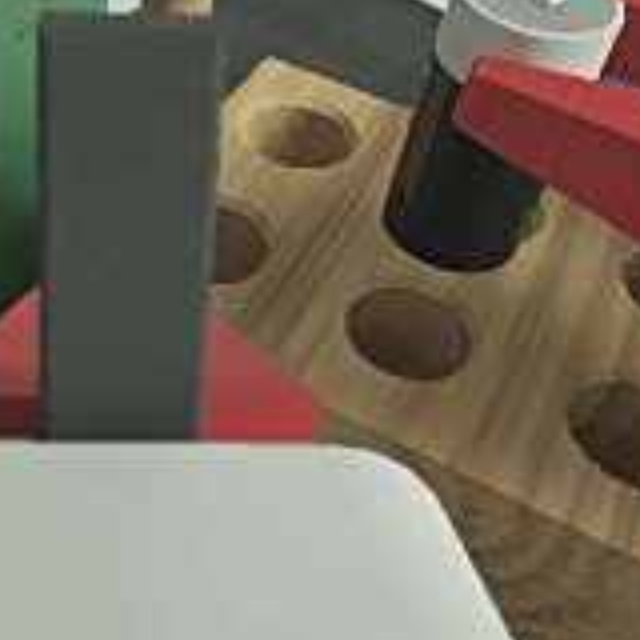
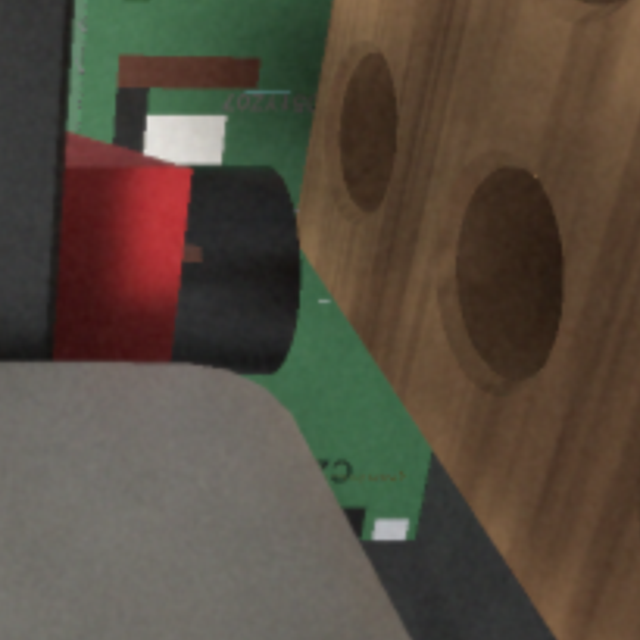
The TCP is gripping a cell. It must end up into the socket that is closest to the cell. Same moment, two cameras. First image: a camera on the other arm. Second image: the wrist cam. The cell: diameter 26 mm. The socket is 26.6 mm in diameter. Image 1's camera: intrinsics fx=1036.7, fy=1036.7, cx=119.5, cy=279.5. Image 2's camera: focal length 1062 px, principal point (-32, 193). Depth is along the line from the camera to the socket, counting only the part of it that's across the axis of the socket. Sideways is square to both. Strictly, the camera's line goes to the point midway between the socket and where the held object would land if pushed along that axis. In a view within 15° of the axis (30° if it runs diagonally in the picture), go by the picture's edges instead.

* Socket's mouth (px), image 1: (410, 325)
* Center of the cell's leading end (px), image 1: (449, 226)
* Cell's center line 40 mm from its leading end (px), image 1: (518, 46)
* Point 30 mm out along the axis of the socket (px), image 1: (451, 220)
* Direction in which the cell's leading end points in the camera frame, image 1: [-0.06, 0.70, 0.71]
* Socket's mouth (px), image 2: (492, 272)
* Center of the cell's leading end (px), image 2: (267, 269)
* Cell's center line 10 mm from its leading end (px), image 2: (187, 268)
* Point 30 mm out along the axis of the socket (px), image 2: (254, 269)
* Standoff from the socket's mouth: 28.4 mm
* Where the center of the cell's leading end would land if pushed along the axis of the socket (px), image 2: (492, 272)
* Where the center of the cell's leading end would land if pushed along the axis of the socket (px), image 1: (410, 325)
